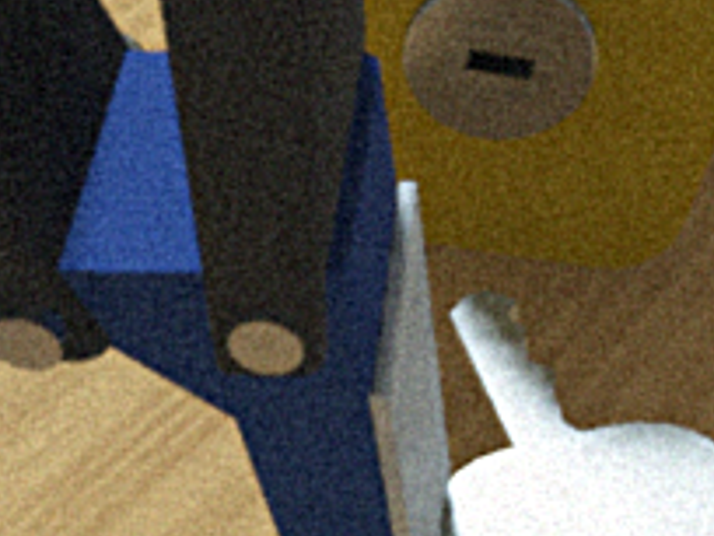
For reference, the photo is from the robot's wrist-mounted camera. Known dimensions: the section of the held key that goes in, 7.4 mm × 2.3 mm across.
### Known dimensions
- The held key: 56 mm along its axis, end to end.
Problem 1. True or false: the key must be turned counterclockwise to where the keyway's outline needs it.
False
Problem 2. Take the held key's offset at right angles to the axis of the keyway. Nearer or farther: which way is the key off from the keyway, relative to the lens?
Farther
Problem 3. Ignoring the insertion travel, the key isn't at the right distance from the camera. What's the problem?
It's too far from the camera.
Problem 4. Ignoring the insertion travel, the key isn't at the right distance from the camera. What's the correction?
Bring it closer to the camera.
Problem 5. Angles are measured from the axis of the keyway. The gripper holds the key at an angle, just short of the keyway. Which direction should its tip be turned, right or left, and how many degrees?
Right, 15 degrees
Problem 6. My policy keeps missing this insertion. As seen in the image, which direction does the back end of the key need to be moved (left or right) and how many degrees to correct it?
Left, 15 degrees
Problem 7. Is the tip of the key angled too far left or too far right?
Too far left
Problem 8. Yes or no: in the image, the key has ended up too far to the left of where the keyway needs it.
Yes
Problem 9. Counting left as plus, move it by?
-3 mm
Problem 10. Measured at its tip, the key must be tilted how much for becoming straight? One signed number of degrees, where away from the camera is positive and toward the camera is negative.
-15°
